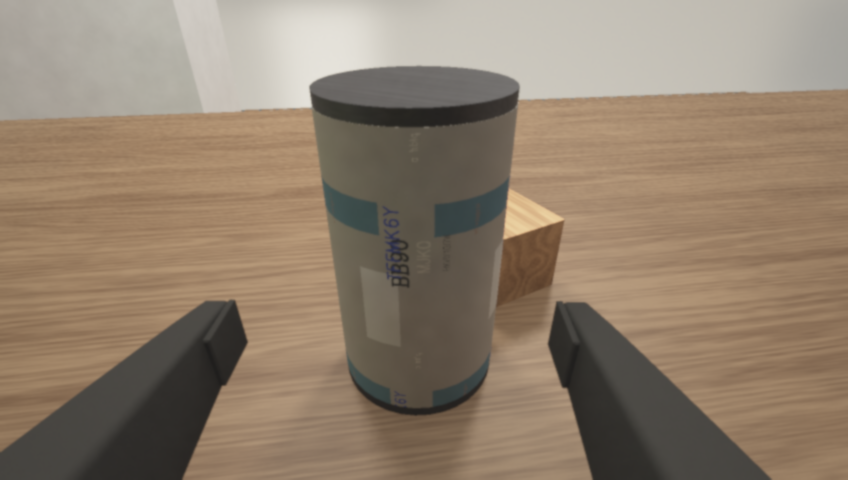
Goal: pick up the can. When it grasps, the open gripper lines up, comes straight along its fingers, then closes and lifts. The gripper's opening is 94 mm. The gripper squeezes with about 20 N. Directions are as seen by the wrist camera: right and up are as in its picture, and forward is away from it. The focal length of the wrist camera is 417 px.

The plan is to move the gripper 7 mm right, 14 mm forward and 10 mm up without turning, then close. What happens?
A finger catches its edge, and pushes it aside.

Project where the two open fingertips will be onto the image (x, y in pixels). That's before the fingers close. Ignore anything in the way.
[281, 282] and [559, 283]

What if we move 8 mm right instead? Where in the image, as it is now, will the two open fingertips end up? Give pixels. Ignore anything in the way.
[270, 320] and [579, 322]

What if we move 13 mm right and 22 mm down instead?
[283, 393] and [592, 396]

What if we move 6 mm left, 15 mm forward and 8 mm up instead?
[245, 288] and [520, 289]

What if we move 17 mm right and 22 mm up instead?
[299, 250] and [609, 251]
